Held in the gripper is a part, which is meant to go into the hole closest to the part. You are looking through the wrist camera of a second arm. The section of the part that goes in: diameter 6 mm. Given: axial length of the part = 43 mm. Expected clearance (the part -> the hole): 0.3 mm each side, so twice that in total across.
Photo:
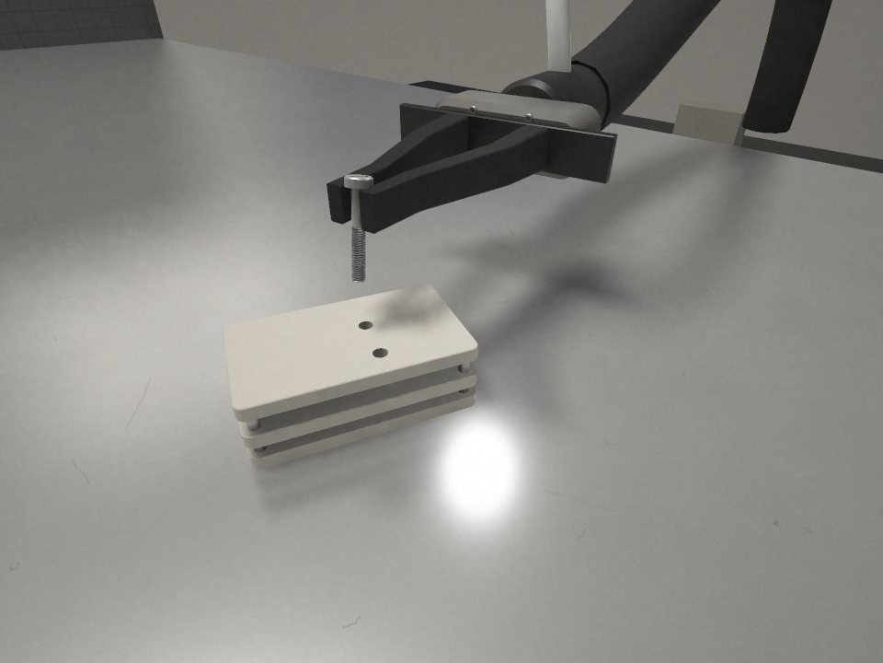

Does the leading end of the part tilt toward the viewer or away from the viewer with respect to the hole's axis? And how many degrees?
Toward, 10.7 degrees
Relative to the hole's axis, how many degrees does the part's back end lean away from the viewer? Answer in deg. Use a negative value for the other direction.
10.7
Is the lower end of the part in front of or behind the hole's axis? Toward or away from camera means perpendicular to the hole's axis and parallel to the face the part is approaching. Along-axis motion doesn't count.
In front
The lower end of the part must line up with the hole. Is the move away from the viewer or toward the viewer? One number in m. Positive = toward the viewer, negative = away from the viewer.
-0.0034
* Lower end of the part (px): (358, 280)
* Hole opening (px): (365, 325)
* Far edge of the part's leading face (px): (358, 278)
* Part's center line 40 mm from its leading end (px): (358, 182)
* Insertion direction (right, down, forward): [0.00, 0.82, 0.57]
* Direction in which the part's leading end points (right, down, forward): [-0.06, 0.92, 0.40]
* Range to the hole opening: 23.7 cm
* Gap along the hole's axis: 0.0254 m
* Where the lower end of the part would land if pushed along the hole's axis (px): (363, 329)
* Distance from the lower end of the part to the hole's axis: 0.0036 m
